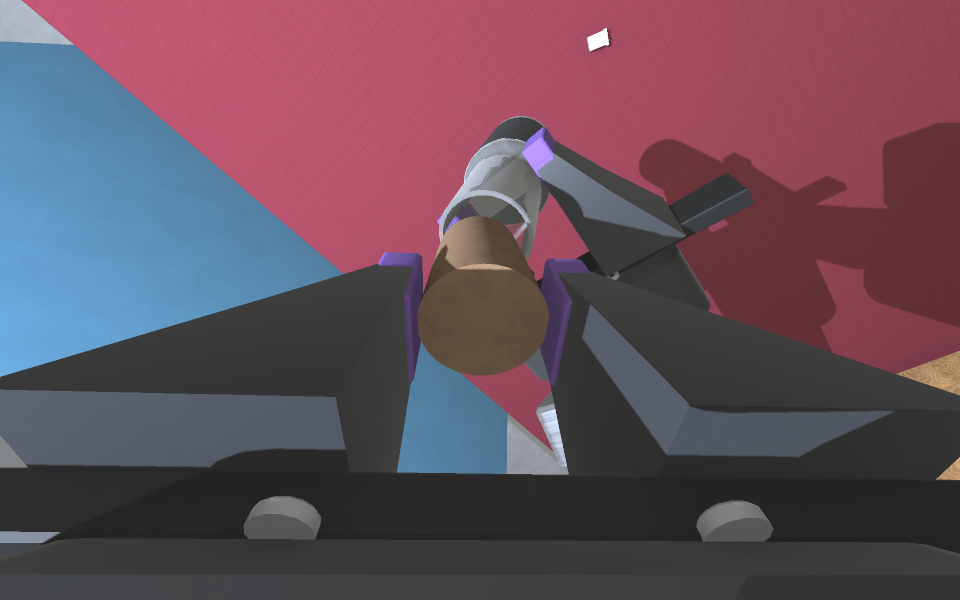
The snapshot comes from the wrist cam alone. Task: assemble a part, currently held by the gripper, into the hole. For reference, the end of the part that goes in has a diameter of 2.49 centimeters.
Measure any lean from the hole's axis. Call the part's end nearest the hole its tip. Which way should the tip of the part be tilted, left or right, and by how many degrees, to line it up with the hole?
Right, 9 degrees
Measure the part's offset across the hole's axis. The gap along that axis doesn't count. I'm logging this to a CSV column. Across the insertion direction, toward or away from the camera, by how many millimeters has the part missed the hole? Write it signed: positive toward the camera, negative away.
-3.8
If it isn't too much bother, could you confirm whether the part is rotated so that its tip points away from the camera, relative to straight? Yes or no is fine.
Yes
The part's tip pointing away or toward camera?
away
